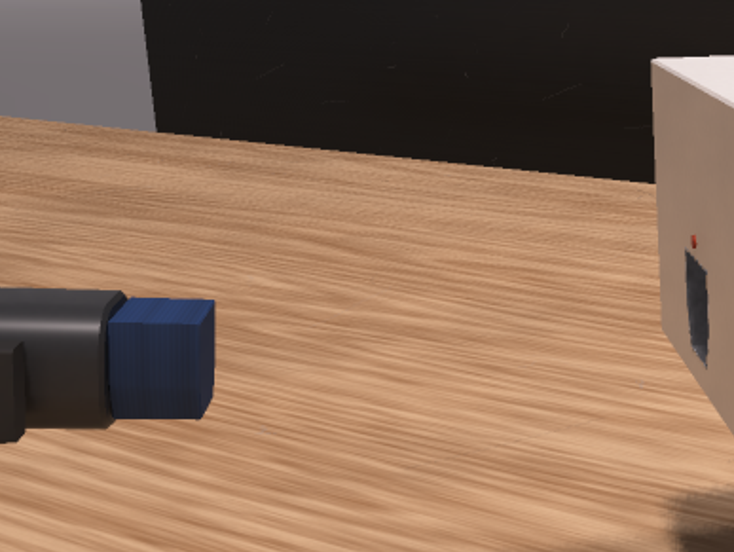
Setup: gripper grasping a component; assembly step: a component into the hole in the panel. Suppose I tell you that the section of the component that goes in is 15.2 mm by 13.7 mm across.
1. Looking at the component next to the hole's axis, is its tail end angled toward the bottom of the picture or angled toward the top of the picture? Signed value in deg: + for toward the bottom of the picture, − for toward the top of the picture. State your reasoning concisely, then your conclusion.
Tip at (207, 360)
20 mm back along its center line: (47, 357)
If it were straight, that would be at (46, 373)
The difference has a component of 16.1 px toward the top of the picture
At about 7.52 px/mm, that's 16.1 / 7.52 = 2.1 mm
Its tail end leans asin(2.1 / 20) = 6° that way, so its tip points toward the bottom of the picture
So: -6
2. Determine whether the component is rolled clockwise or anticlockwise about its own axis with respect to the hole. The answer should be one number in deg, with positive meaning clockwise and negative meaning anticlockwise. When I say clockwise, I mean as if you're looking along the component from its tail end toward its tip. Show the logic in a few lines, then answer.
Across its tip, its midline runs from (207, 311) to (207, 408)
Matched to the hole, that would run from (207, 311) to (208, 408)
So it's rolled about 1° anticlockwise
So: -1
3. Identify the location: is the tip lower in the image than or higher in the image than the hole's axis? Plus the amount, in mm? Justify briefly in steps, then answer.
Tip at (207, 360), hole at (697, 308)
Gap along the axis ≈ 67.3 mm
Pushed straight in, it lands at (694, 320)
Its miss has a component of 11.3 px toward the bottom of the picture
Scale that way ≈ 6.81 px/mm
Offset = 11.3 / 6.81 = 1.7 mm
So: lower, 1.7 mm
